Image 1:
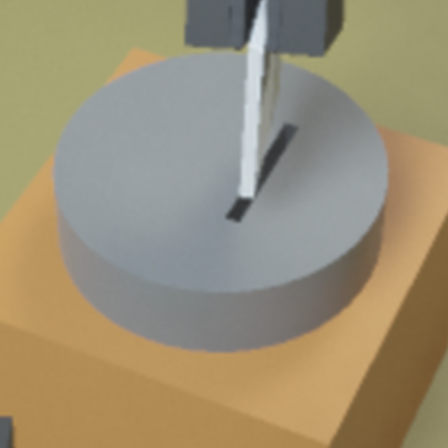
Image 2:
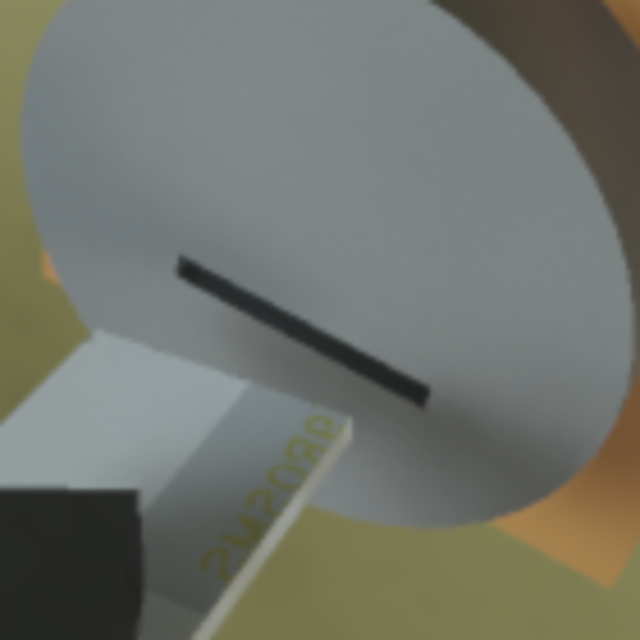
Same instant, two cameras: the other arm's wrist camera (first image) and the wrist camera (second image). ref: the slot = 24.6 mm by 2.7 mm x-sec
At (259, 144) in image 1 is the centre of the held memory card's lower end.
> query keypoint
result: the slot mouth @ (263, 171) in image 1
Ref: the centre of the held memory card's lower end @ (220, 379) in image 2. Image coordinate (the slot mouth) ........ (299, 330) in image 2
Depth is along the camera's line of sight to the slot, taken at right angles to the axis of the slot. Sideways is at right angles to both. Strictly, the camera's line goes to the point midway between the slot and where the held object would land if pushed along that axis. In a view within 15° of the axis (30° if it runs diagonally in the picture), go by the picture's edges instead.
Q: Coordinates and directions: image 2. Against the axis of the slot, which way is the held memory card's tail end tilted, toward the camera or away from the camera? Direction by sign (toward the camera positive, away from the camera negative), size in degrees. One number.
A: -2

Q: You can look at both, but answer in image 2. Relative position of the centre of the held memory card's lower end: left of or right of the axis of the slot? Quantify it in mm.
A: left, 2 mm

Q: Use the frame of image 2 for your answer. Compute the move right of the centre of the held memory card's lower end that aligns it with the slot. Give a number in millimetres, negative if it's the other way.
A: 2

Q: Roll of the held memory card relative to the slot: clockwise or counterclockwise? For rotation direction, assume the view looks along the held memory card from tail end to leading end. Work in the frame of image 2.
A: counterclockwise

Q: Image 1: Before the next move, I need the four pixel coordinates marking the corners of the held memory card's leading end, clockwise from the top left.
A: (266, 93), (278, 95), (253, 199), (240, 196)

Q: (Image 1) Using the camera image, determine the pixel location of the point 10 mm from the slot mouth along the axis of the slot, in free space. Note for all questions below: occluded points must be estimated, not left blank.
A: (264, 128)

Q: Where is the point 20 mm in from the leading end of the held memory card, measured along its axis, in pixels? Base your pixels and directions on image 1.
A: (266, 53)

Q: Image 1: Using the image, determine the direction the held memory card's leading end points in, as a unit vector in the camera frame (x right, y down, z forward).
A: [-0.04, 0.72, 0.69]

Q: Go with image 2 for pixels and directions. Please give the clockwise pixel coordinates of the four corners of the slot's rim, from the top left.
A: (178, 254), (431, 388), (424, 409), (175, 276)

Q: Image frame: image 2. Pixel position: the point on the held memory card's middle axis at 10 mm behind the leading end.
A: (151, 461)

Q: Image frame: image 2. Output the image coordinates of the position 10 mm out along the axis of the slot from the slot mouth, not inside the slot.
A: (238, 402)

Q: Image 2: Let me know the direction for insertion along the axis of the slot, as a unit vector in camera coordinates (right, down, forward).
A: [0.47, -0.51, 0.72]

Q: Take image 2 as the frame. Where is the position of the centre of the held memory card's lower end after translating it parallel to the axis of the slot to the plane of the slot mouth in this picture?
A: (273, 319)

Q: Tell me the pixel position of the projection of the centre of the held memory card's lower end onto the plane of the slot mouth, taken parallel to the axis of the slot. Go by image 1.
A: (258, 181)
